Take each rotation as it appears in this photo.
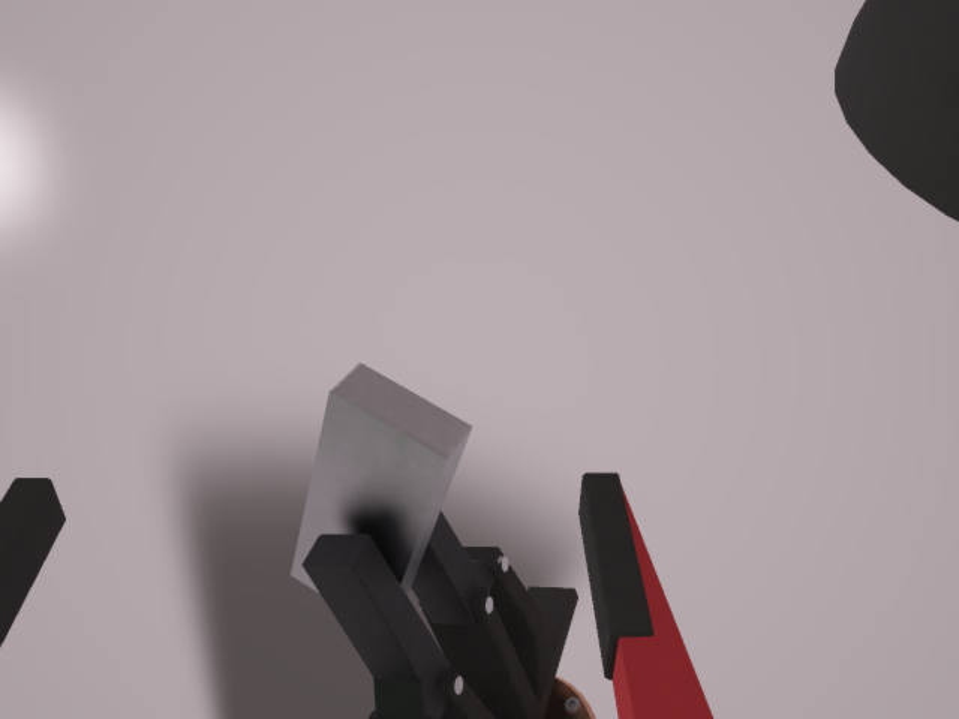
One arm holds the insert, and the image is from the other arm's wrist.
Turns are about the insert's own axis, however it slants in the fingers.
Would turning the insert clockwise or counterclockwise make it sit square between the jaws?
Counterclockwise
